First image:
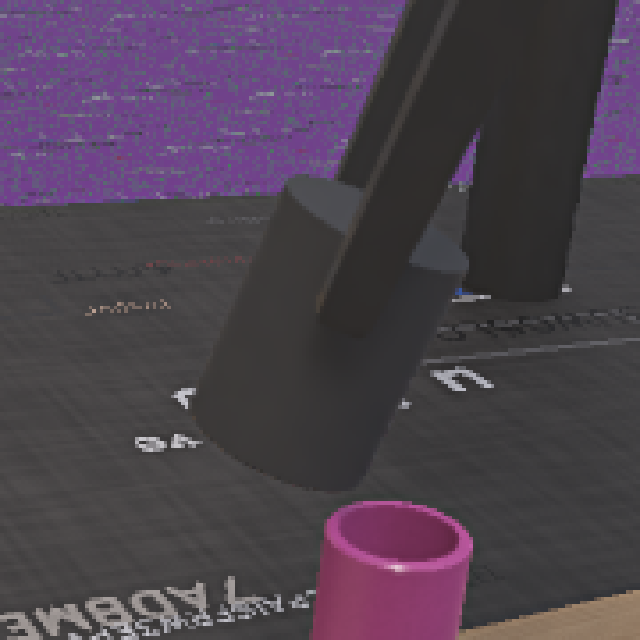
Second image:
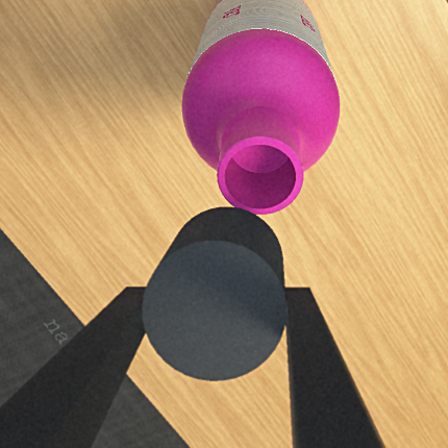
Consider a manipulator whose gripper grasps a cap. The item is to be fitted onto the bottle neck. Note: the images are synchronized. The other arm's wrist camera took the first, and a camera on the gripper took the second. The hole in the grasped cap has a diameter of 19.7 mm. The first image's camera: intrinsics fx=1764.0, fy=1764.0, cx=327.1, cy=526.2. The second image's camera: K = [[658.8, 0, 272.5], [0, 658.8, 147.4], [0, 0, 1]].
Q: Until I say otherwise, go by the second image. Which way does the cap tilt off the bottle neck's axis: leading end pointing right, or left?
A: right
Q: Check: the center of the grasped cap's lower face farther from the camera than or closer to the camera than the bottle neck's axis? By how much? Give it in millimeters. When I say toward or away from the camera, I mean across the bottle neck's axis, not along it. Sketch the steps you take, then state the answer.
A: The second image: leading end at (226, 262), bottle neck at (260, 177)
The first image: leading end at (276, 440), bottle neck at (398, 532)
Let g be the gap along the axis, d the offset away from the second image's camera, and s the offset to the right in the second image
s ≈ -6.2 mm
In the second image it looks 18.3 mm out along the axis: 0.44 g + 0.9 d + 0.04 s = 18.3
In the first image it looks 9.5 mm out along the axis: 0.9 g - 0.03 d - 0.44 s = 9.5
Solving: g = 8.1 mm, d = 16.7 mm
=> 16.7 mm farther
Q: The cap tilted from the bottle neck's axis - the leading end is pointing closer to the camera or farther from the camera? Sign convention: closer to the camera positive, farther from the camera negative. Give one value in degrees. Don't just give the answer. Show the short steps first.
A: Leading end at (226, 262)
30 mm back along its center line: (215, 309)
If it were straight, that would be at (217, 357)
The difference has a component of 42.9 px closer to the camera
At about 4.69 px/mm, that's 42.9 / 4.69 = 9.1 mm
Its rear end leans asin(9.1 / 30) = 18° that way, so its leading end points farther from the camera
=> -18
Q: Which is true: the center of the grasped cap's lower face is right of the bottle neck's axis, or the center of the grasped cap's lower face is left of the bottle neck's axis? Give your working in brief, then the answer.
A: Leading end at (226, 262), bottle neck at (260, 177)
Gap along the axis ≈ 8.1 mm
Pushed straight on, it lands at (228, 242)
Its miss has a component of 28.0 px left
Scale that way ≈ 4.5 px/mm
Offset = 28.0 / 4.5 = 6.2 mm
=> left
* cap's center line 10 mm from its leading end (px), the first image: (307, 373)
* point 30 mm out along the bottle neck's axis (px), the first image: (430, 309)
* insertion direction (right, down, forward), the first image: [-0.11, 0.89, 0.45]
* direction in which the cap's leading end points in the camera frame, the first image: [-0.41, 0.82, 0.39]
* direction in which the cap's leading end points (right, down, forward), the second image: [0.00, -0.09, 1.00]
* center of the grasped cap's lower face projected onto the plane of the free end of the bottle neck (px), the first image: (270, 496)
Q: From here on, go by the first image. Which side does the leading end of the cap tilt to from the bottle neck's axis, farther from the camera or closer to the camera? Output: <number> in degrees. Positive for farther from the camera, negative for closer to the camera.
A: -2
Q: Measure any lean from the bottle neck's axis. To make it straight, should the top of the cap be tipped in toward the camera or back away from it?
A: It should be tipped 2 degrees in toward the camera.
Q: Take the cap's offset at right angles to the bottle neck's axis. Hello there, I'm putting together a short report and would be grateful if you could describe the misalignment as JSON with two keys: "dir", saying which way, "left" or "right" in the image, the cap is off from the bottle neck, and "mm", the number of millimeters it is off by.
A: {"dir": "left", "mm": 16.9}
